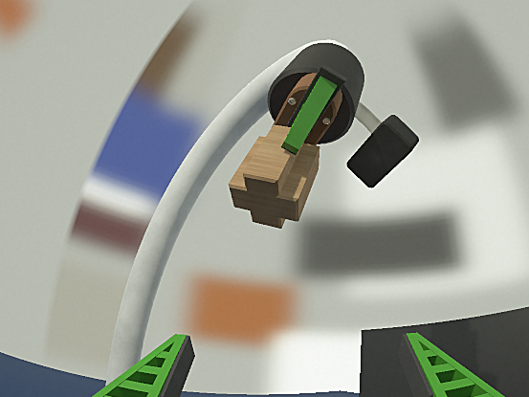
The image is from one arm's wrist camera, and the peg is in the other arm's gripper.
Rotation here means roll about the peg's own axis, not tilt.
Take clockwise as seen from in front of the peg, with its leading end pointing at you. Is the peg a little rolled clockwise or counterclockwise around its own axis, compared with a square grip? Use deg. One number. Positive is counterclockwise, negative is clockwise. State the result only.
+26
